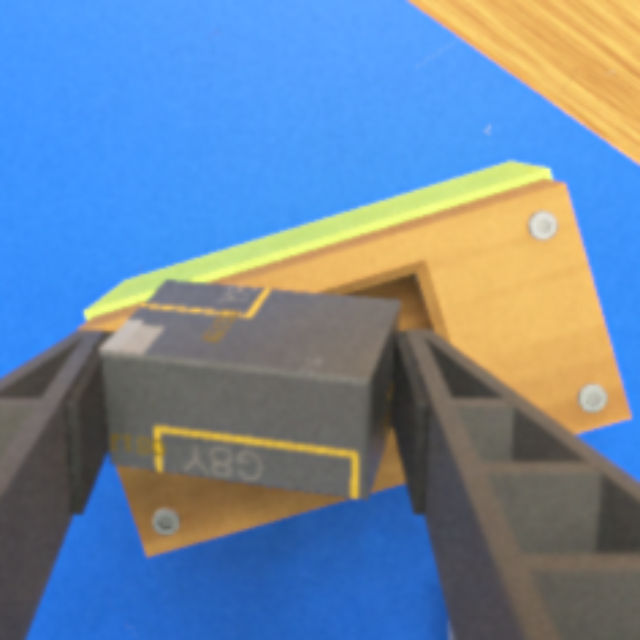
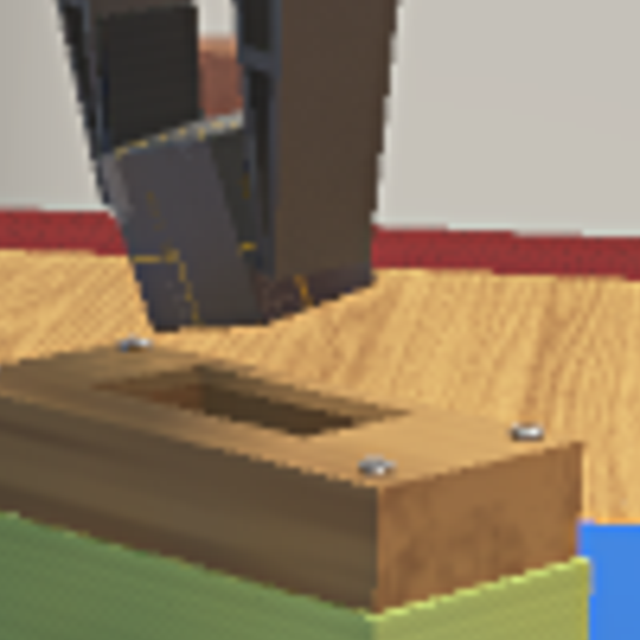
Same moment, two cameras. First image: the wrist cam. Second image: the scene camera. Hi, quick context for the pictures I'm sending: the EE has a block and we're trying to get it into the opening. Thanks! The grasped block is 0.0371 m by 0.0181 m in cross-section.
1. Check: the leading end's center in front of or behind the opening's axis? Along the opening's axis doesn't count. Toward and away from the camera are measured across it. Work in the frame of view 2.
behind
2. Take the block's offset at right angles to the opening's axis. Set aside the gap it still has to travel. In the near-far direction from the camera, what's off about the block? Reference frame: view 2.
It's too far from the camera.
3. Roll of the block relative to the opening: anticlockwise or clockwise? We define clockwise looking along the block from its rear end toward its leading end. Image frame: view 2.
clockwise
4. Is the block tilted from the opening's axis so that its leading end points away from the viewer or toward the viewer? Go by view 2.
toward
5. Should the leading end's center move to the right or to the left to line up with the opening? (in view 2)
left
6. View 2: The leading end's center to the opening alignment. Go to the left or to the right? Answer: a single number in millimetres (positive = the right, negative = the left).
-1.5
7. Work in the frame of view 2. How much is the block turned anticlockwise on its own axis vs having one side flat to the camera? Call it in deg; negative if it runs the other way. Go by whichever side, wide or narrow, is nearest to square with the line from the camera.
25
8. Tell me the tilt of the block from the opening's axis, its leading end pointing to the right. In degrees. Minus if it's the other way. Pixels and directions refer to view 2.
18
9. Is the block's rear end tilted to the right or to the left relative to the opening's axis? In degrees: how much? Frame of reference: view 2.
left, 18°
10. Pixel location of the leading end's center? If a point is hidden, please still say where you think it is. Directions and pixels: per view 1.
(282, 341)
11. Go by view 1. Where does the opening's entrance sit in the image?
(325, 359)
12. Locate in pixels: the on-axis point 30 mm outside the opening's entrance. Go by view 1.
(324, 409)
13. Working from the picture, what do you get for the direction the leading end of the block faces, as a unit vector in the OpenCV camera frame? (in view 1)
[0.25, -0.35, 0.90]
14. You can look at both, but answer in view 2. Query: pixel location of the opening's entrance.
(249, 399)
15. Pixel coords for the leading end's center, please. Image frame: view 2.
(262, 310)
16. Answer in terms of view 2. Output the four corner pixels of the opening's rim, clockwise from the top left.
(106, 386), (200, 368), (396, 413), (303, 433)
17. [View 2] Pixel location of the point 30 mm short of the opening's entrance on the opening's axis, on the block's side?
(254, 181)
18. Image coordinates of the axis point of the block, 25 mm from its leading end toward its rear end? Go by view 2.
(208, 134)
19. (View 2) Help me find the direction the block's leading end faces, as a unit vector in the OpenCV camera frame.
[0.29, 0.92, 0.27]
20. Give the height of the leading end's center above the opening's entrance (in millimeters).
10.9 mm
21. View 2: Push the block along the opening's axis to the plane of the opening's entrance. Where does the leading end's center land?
(260, 387)
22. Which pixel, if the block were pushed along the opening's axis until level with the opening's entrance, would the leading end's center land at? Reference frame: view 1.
(285, 327)
